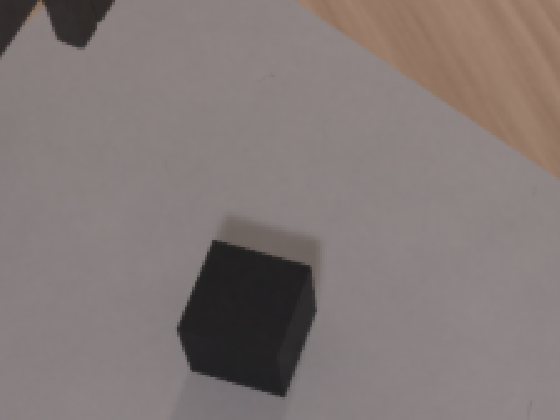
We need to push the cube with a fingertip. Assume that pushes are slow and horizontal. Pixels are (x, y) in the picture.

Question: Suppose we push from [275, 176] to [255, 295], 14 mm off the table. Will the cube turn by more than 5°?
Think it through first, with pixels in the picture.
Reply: In the picture, it goes mostly down.
The center of mass is at [249, 319]. Projected to the push's height, it's at [251, 325].
The push's line passes through the center of mass.
Pushing down, through the center of mass, slides it with almost no turn.
Answer: No.
